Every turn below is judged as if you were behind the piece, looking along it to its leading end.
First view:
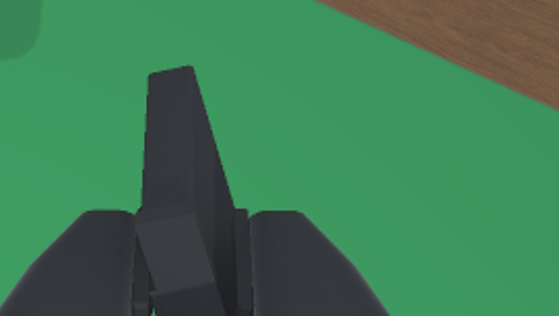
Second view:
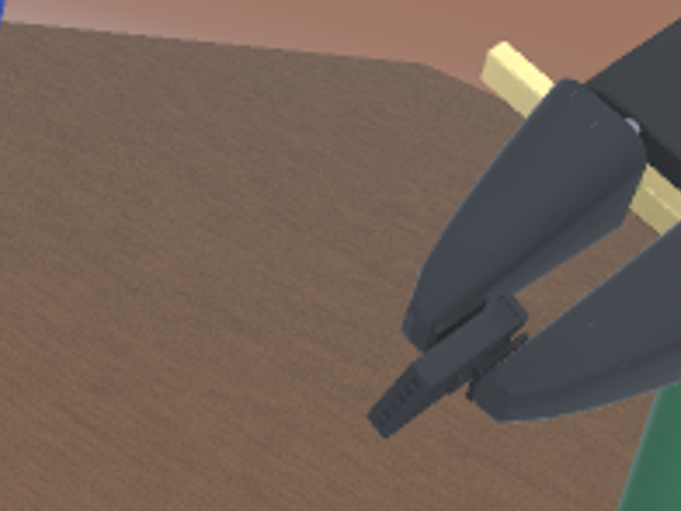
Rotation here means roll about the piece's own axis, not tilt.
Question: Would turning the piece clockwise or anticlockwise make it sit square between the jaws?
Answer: Clockwise
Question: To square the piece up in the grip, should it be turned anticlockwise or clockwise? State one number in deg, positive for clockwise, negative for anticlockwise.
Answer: 14
